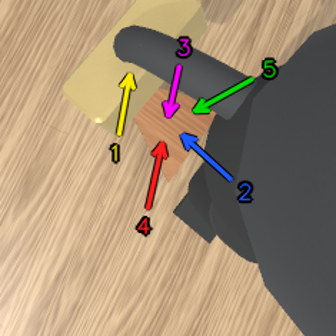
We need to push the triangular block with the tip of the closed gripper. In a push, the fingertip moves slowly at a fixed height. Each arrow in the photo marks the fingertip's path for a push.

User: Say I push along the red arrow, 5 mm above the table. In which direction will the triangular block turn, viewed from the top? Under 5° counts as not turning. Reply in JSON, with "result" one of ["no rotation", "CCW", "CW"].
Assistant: {"result": "CCW"}
